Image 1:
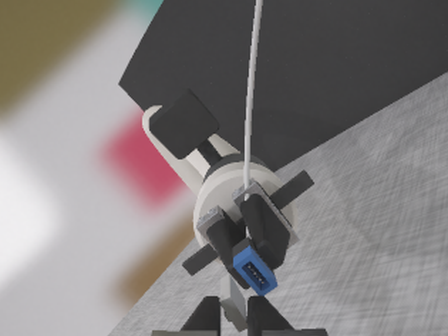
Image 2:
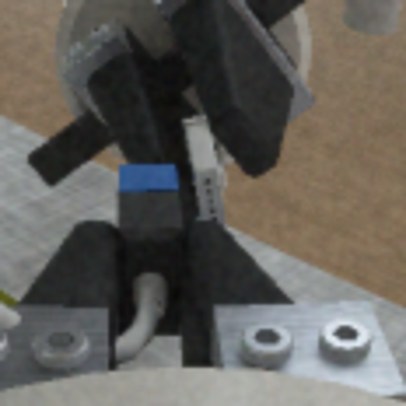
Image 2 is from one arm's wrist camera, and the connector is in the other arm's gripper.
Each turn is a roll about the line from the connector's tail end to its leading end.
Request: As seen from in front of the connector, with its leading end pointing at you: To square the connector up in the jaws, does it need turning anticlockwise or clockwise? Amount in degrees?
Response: anticlockwise, 28°
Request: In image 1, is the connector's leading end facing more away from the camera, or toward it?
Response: away
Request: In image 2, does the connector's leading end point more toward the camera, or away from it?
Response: toward
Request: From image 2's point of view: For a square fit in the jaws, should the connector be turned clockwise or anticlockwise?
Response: anticlockwise
